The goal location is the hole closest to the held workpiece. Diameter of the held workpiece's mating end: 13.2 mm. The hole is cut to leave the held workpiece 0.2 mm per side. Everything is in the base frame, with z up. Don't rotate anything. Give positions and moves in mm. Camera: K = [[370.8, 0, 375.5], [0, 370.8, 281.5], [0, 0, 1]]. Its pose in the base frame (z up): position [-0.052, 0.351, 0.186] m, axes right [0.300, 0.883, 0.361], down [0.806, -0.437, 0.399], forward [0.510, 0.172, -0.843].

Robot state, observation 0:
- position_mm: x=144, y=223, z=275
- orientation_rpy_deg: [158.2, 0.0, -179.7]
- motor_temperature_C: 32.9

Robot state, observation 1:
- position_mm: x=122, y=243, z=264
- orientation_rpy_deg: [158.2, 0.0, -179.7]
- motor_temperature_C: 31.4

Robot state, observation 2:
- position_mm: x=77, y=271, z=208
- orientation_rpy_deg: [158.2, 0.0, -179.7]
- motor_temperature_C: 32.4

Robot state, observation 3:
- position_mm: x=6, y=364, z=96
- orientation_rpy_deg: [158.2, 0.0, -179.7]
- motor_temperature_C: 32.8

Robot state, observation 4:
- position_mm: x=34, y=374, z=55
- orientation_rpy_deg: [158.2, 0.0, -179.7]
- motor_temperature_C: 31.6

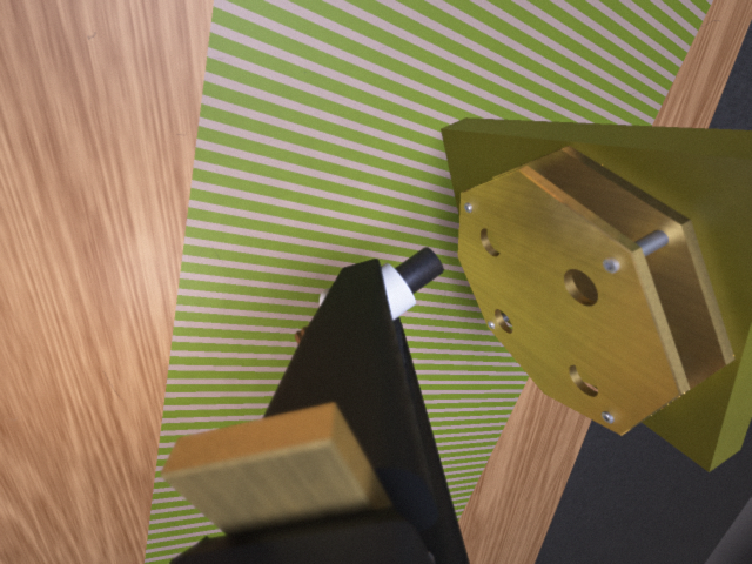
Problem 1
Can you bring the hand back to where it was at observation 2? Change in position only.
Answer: x=43, y=-103, z=153
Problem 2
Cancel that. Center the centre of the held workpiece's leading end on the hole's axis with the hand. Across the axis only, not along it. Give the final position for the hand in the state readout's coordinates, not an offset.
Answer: x=39, y=374, z=56
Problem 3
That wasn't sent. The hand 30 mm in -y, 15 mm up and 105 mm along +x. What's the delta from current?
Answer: x=105, y=-30, z=15
